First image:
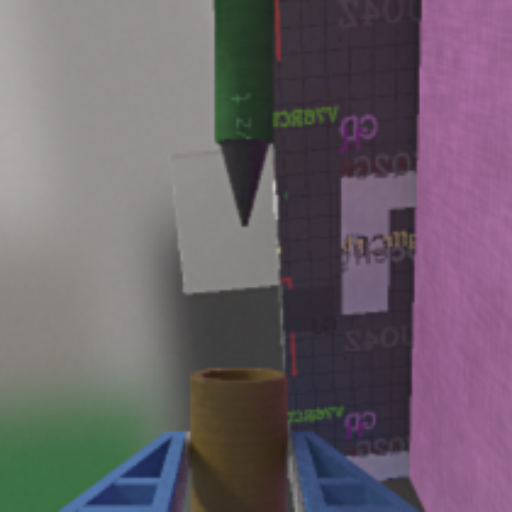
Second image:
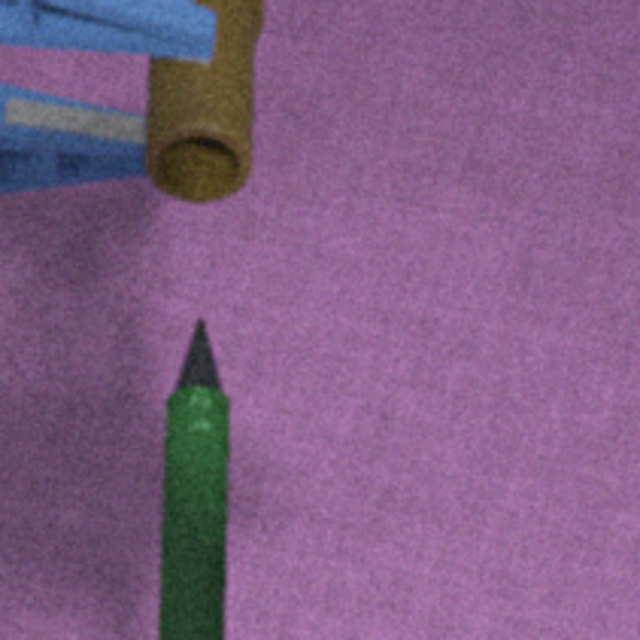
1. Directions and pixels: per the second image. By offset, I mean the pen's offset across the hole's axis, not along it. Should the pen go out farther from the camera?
No
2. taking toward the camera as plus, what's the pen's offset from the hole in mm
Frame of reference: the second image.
-1.1 mm
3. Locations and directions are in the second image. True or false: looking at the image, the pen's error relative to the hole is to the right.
True
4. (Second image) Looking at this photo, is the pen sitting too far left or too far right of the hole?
It's sitting too far right.
